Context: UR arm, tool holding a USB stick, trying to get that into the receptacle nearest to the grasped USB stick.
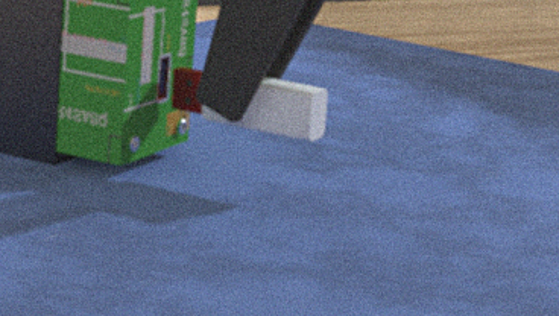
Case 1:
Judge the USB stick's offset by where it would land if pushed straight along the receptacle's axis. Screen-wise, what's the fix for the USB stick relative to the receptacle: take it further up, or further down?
Take it further up on the screen.
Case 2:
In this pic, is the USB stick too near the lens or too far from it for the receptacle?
Too far
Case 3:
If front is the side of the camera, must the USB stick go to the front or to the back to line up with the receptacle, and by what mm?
To the front, 2.9 mm.
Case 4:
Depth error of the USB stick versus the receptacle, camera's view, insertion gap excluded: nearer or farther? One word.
farther
